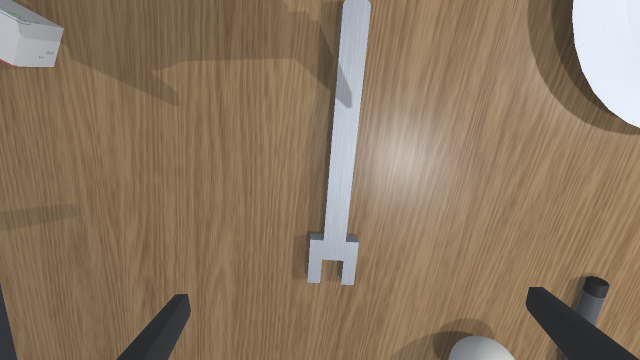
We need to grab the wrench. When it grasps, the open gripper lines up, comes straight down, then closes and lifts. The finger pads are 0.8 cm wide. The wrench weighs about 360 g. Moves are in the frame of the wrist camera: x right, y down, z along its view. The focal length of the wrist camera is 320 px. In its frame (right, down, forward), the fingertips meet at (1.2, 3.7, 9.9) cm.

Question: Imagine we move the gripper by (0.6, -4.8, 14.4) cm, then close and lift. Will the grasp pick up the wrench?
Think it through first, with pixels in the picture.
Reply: Open fingertips: (274, 166) and (412, 163)
Their height above the table: 0.6 cm
Way in: clear.
The fingers overlap it by 0.5 cm from their tips.
Width at the pads: 1.8 cm
Once gripped, the pads press on it about 5° from head-on.
Weight: about 360 g
Center of mass: (340, 172), 0.7 cm horizontally from the middle of where it's gripped
The pads can hold that.
Answer: Yes

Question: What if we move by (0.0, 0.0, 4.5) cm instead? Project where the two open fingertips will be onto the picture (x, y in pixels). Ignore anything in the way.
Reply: (230, 264) and (461, 259)
